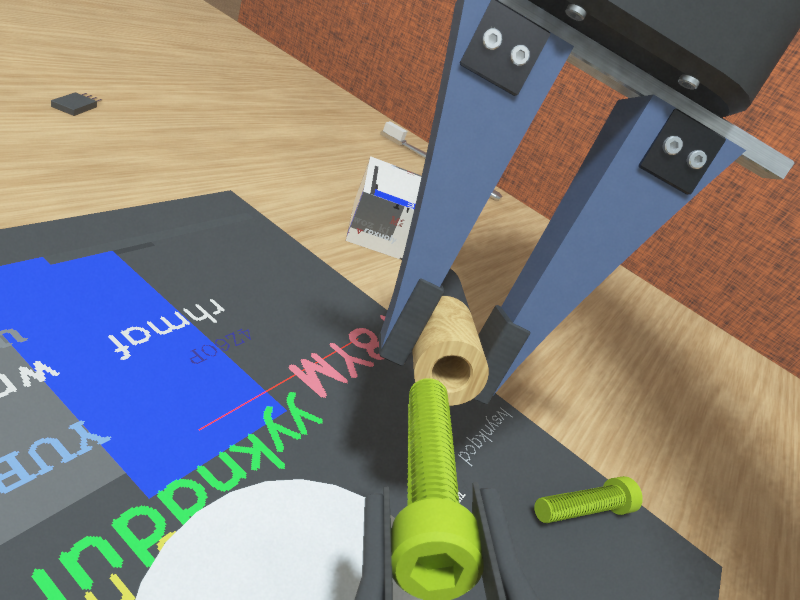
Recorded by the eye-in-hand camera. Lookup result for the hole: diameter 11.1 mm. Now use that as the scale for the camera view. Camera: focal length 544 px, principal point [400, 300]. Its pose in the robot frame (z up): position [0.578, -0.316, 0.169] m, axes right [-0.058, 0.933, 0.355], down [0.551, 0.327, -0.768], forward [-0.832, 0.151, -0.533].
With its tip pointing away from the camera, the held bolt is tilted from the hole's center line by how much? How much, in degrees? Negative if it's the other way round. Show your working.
Tip at [428, 394]
50 mm back along its center line: [436, 555]
If it were straight, that would be at [446, 556]
The difference has a component of 1.4 px closer to the camera
At about 4.38 px/mm, that's 1.4 / 4.38 = 0.3 mm
Its tail end leans asin(0.3 / 50) = 0° that way
Answer: 0
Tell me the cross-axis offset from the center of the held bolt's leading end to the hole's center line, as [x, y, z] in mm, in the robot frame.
[0.1, 8.3, -0.4]
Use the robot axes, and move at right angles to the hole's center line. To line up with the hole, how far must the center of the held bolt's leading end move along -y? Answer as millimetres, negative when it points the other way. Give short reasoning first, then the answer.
Move right ≈ 7.0 mm, along [-0.10, 0.86, 0.50]
Move farther from the camera ≈ 4.5 mm, along [0.17, 0.51, -0.85]
y: 7.0 × 0.86 + 4.5 × 0.51 = 8.3 mm
Answer: -8.3
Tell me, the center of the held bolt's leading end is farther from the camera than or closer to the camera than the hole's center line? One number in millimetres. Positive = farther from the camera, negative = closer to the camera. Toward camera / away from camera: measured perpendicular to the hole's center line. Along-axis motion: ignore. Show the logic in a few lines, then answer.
Tip at [428, 394], hole at [451, 373]
Gap along the axis ≈ 15.5 mm
Pushed straight in, it lands at [424, 363]
Its miss has a component of 13.9 px closer to the camera
Scale that way ≈ 3.1 px/mm
Offset = 13.9 / 3.1 = 4.5 mm
Answer: -4.5
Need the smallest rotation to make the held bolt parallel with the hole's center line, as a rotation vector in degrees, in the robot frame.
[0, -1, 2]
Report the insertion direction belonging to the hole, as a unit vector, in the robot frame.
[-0.98, 0.00, -0.20]
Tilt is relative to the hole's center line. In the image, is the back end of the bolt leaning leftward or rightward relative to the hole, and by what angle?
Leftward, 2°
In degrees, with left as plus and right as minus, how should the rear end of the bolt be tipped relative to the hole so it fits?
-2°
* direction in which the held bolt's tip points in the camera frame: [0.02, -0.39, 0.92]
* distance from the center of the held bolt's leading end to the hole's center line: 8.3 mm
